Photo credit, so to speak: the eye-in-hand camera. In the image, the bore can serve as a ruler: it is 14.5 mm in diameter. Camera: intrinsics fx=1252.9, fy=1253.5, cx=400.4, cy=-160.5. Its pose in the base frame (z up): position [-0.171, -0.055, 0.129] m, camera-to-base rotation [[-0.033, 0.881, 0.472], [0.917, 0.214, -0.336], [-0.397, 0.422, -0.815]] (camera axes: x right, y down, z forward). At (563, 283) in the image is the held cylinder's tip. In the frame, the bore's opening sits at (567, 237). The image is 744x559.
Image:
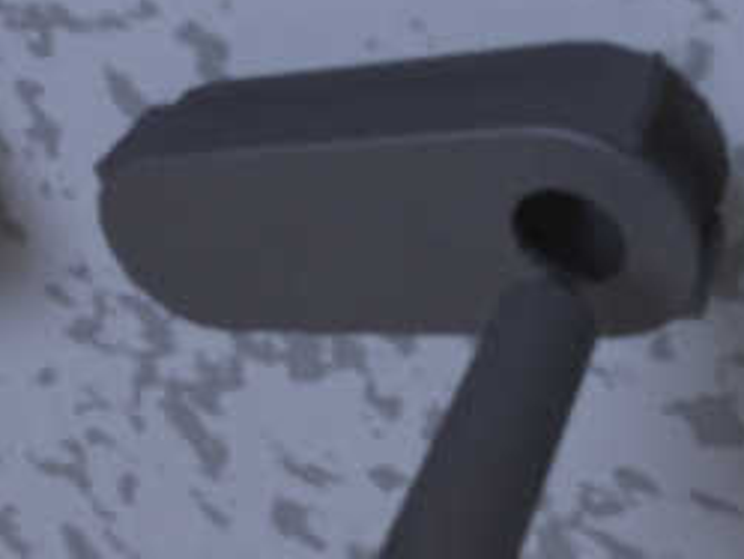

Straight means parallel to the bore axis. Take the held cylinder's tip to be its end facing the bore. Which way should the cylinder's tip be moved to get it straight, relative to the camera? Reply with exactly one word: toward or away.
toward

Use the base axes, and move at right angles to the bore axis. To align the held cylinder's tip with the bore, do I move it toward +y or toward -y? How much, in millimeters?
1.7 mm -y

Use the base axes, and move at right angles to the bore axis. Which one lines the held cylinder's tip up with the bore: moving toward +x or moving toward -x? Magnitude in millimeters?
0.2 mm +x

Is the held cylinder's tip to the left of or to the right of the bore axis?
right

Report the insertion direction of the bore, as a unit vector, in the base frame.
[0.00, 0.00, -1.00]

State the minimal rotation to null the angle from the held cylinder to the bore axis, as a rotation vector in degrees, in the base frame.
[1, 6, 0]

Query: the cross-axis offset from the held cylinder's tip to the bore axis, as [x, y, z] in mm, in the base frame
[0.2, -1.7, 0.0]
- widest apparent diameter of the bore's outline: 125 px
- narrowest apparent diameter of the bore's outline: 86 px
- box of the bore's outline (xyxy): [510, 188, 626, 284]
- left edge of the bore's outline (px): (512, 210)
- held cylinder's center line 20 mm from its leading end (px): (510, 411)
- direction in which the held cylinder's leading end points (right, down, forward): [0.38, -0.34, 0.86]
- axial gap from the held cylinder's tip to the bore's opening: 7.2 mm
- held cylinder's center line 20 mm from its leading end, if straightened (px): (505, 424)
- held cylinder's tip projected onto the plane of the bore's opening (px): (581, 240)
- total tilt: 6°
